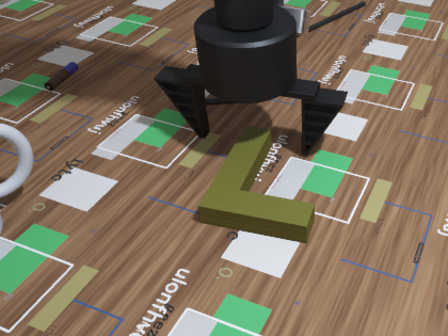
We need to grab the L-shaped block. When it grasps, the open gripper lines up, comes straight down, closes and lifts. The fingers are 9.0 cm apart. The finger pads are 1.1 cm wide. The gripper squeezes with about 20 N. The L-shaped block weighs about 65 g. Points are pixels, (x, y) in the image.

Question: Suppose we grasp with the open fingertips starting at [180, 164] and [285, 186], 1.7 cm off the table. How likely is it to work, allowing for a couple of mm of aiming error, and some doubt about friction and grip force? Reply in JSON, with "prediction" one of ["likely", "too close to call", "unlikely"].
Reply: {"prediction": "too close to call"}
